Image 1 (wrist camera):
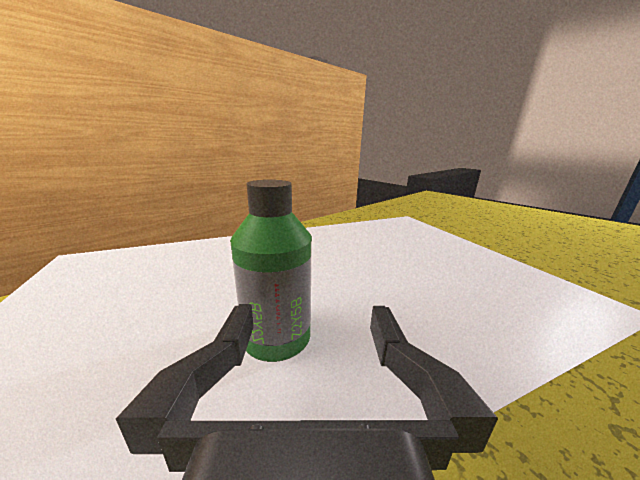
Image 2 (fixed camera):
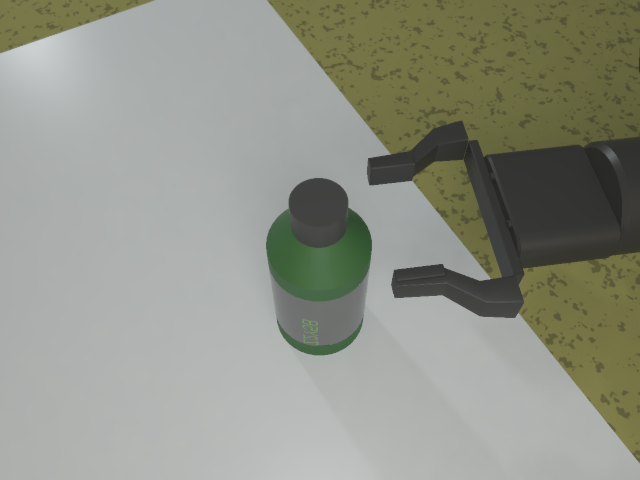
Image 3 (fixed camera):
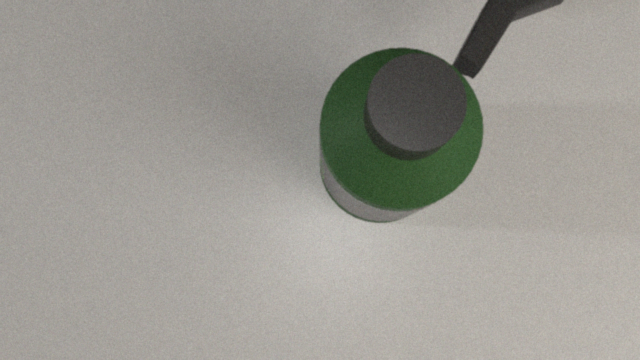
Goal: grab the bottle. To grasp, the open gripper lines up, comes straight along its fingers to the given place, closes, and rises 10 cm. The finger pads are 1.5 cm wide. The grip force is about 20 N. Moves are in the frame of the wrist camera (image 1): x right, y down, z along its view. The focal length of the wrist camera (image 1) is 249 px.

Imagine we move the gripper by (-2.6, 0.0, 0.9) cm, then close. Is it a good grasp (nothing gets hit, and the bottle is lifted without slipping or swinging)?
No

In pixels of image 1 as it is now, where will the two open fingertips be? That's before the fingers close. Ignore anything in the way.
(214, 310) and (326, 311)
